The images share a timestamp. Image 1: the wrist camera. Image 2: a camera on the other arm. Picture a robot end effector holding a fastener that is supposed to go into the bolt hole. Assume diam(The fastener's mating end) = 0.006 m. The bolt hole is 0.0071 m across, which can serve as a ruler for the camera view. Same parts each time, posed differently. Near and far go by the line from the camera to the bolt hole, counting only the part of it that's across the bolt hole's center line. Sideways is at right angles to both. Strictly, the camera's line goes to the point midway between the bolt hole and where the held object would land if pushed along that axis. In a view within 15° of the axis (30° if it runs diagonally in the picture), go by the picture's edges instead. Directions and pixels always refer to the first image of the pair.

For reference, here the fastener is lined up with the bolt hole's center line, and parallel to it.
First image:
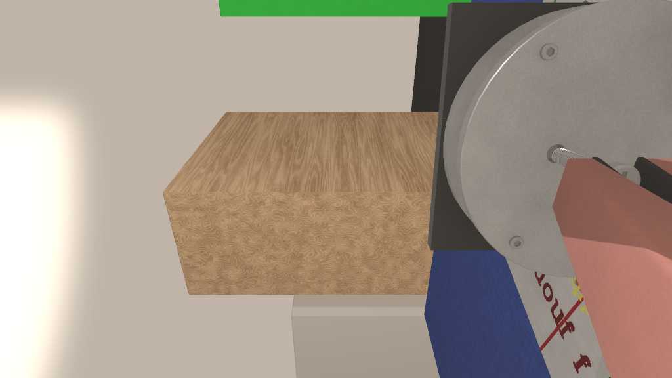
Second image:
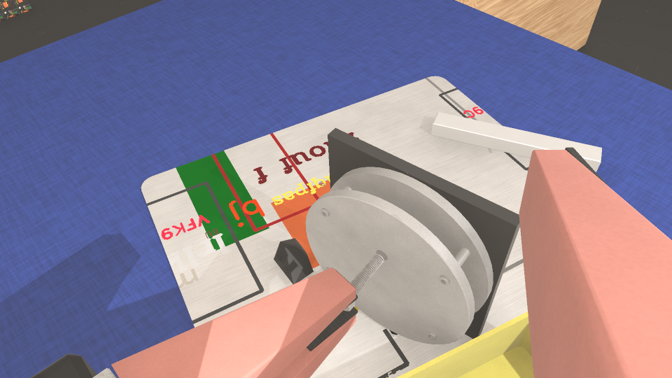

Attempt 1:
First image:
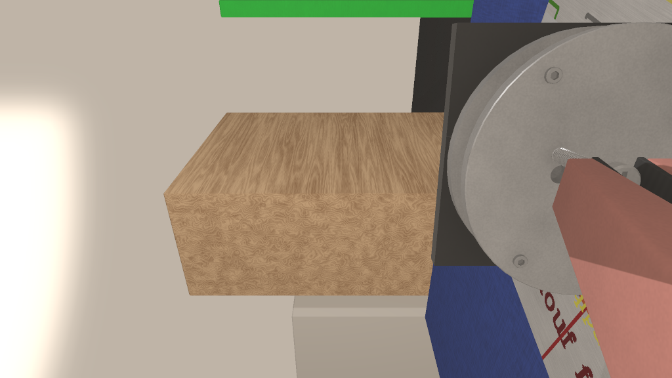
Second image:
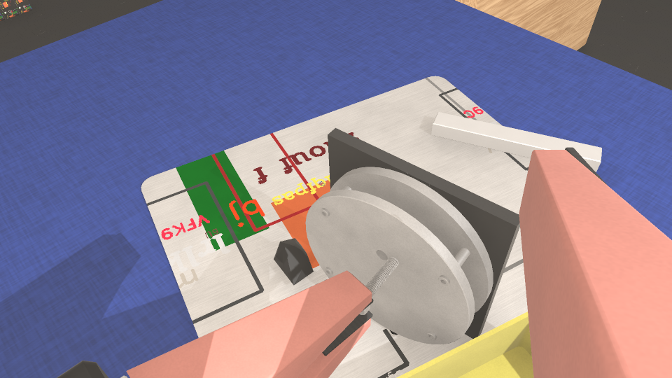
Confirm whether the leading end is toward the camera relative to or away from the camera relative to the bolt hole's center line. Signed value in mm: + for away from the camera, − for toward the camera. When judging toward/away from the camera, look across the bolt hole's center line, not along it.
-5.1

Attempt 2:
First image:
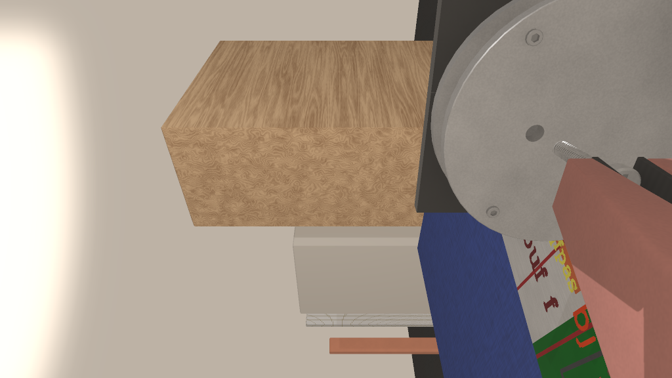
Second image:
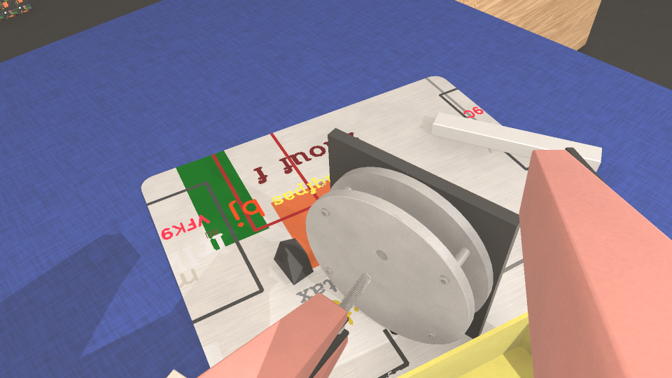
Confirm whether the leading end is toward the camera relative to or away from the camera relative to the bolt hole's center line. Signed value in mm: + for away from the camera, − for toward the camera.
2.8

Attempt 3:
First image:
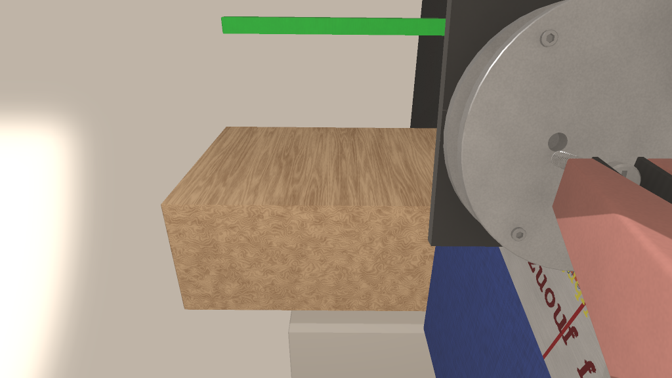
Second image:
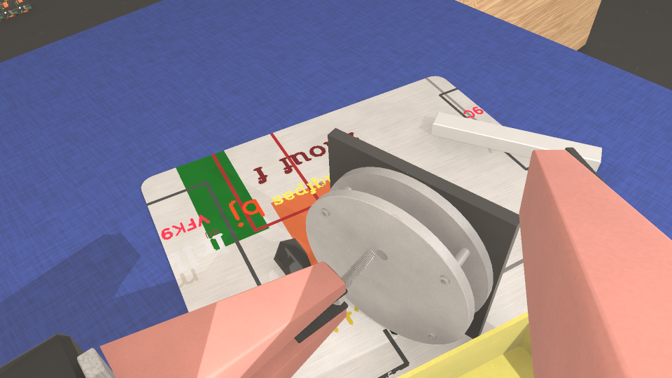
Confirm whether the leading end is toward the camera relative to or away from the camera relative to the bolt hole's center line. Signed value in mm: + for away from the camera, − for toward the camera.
2.0
